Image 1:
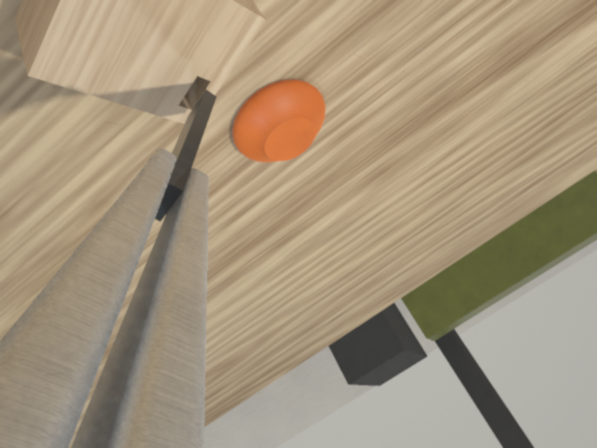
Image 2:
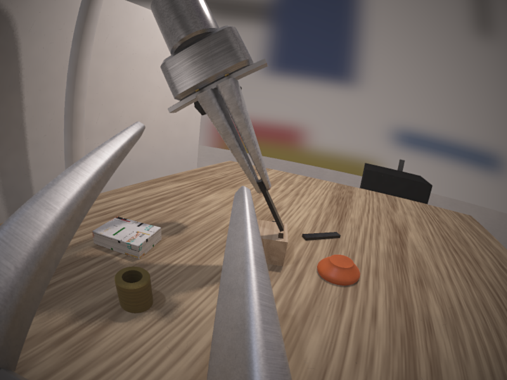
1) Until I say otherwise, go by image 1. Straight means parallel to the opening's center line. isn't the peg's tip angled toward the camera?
no
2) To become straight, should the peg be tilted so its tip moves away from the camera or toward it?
It should be tilted so its tip moves toward the camera.
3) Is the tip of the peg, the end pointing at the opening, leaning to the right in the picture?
Yes
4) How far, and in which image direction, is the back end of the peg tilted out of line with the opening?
19° to the left
